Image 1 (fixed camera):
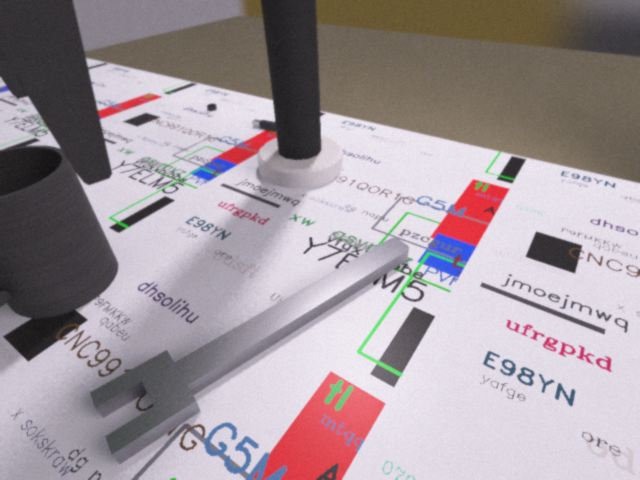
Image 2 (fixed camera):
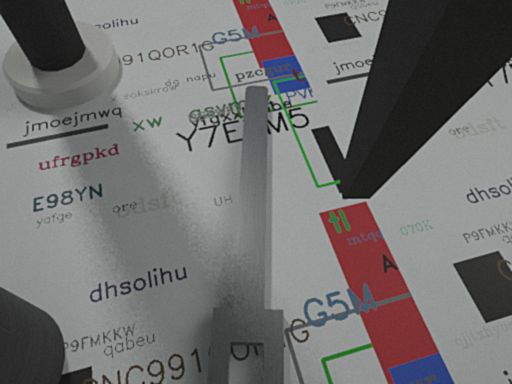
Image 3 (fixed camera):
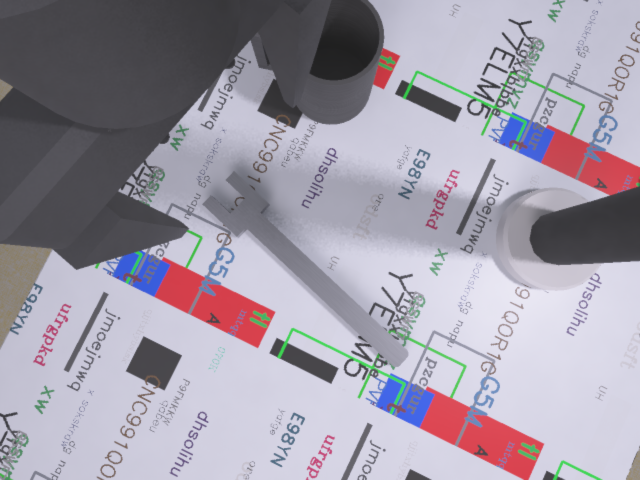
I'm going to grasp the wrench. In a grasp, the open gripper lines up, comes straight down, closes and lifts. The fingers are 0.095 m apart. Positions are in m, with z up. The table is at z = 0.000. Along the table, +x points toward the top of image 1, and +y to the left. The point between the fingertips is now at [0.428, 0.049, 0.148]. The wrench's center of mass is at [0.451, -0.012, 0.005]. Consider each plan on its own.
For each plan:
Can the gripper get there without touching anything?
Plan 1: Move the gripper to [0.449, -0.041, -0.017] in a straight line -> No
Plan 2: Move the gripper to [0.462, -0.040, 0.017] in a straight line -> Yes
